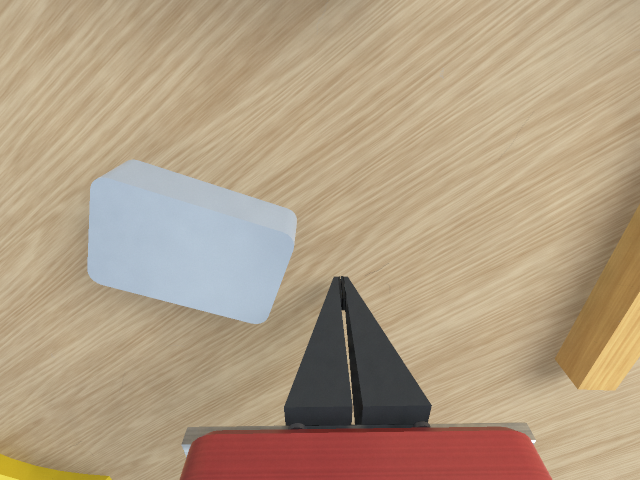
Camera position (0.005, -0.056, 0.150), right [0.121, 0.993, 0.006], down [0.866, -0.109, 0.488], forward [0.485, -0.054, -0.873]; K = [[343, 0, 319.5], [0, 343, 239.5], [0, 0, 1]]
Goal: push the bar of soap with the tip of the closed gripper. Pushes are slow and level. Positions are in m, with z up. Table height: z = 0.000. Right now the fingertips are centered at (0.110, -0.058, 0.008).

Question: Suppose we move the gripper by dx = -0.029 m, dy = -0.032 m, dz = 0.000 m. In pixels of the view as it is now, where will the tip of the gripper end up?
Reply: (268, 240)

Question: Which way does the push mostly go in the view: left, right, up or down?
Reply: left

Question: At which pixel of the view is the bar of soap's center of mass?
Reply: (197, 245)

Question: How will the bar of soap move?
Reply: It slides, and turns counterclockwise by about 10° (seen from above).

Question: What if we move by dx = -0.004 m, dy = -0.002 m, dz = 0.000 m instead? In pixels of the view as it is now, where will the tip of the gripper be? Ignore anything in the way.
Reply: (335, 276)

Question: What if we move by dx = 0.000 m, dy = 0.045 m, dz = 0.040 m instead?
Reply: (458, 329)
